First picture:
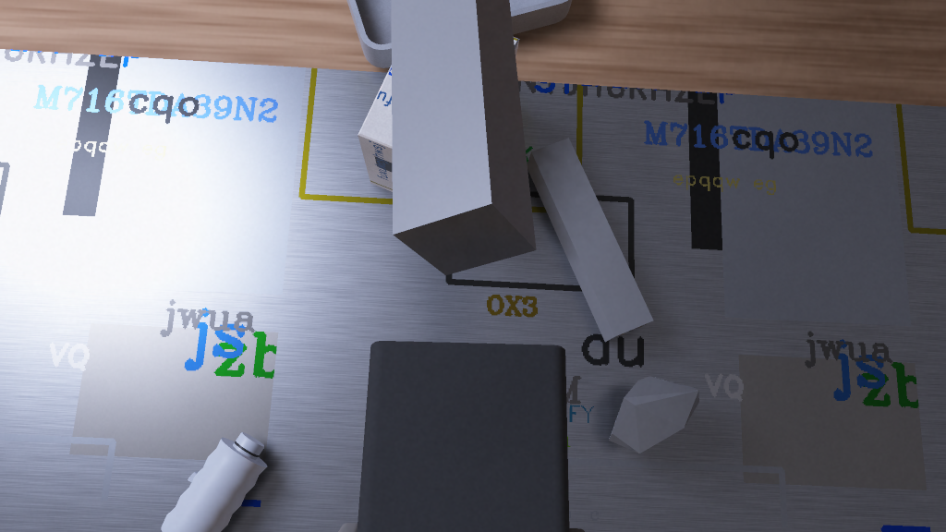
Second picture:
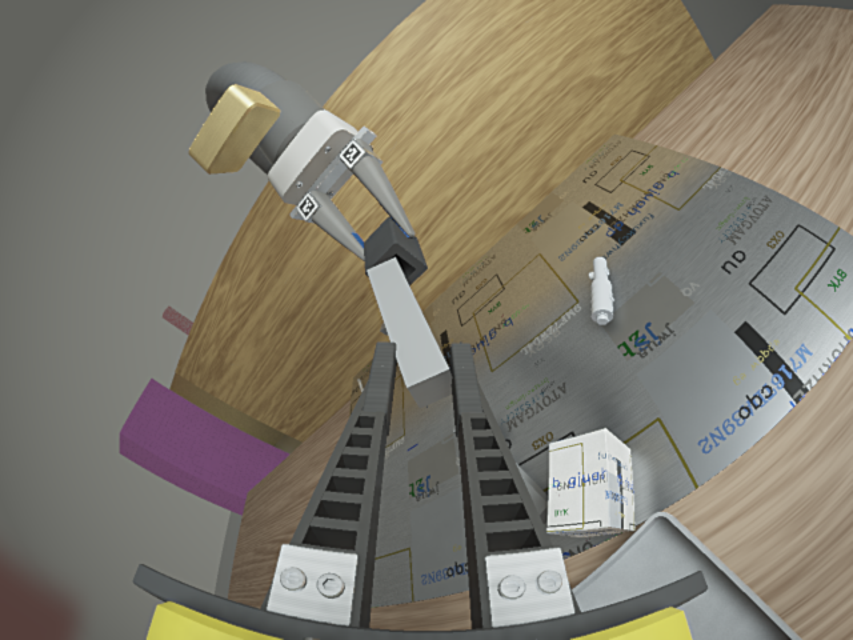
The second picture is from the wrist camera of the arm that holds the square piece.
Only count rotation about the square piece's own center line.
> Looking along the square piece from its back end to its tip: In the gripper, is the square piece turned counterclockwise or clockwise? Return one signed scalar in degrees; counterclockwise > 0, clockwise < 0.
+18

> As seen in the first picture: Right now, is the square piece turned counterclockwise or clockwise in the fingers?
Clockwise

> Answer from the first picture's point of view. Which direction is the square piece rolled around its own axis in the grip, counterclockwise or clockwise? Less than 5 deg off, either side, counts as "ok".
Clockwise

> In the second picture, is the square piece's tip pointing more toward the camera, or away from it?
Away

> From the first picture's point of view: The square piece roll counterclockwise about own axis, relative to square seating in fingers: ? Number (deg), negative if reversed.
-18
